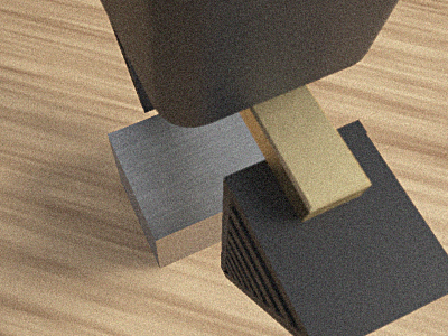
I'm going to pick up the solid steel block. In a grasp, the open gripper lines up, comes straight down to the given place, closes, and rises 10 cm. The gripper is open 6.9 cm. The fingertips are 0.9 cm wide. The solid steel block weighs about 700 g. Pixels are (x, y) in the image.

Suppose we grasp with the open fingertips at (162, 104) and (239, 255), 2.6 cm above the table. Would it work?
Yes.
